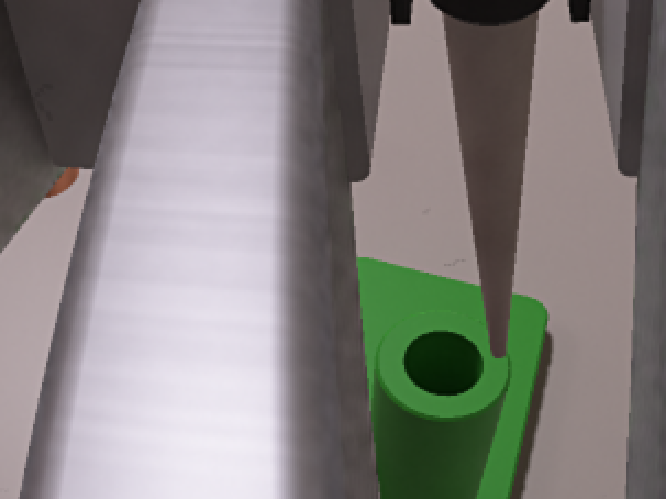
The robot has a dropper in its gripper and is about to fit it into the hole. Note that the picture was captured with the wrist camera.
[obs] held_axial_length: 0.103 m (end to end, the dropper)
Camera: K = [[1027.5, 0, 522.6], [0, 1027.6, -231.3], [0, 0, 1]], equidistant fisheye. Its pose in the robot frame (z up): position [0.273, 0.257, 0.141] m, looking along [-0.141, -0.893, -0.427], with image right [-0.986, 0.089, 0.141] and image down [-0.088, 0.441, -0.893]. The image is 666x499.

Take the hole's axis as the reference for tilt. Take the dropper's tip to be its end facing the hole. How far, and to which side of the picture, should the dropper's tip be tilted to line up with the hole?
9° to the left
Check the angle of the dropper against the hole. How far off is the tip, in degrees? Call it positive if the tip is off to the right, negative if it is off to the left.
+9°
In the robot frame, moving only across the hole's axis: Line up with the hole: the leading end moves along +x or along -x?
+x
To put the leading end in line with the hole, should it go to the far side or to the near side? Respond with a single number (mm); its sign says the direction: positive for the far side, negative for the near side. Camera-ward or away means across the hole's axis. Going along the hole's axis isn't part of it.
3.0
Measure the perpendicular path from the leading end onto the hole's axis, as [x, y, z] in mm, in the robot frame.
[4.7, -4.2, 0.0]
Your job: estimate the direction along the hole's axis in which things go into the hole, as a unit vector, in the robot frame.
[0.00, 0.00, -1.00]
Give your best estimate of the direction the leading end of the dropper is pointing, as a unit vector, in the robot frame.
[-0.13, 0.10, -0.99]
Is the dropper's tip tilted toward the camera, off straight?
Yes.
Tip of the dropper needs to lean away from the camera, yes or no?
Yes
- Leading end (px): [498, 352]
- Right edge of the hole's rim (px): [483, 370]
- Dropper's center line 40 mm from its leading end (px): [491, 53]
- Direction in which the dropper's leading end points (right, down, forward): [0.00, 0.94, 0.35]
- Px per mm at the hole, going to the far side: 7.2
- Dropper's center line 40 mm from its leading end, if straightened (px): [562, 86]
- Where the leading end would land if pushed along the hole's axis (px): [488, 394]
